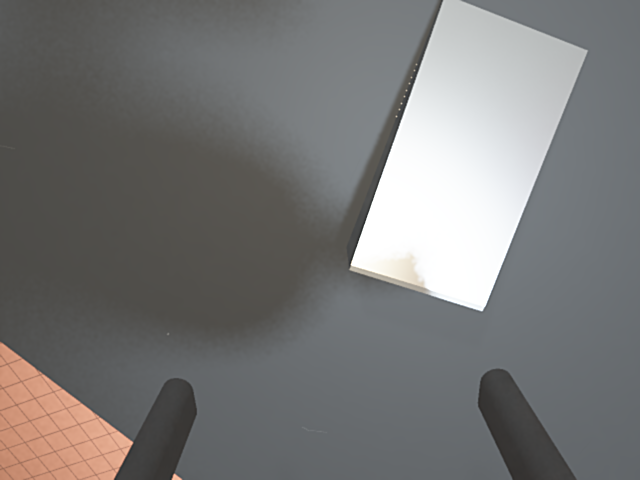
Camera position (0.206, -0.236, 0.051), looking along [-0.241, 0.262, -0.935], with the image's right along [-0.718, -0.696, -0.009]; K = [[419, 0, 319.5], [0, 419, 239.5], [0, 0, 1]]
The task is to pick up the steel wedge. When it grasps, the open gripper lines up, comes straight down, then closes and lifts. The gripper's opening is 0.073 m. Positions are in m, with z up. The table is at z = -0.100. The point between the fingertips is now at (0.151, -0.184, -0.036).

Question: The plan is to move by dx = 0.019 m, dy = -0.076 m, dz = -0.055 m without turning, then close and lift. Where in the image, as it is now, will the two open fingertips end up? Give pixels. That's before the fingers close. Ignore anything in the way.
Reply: (340, 112) and (567, 102)

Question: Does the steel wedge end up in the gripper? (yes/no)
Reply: no
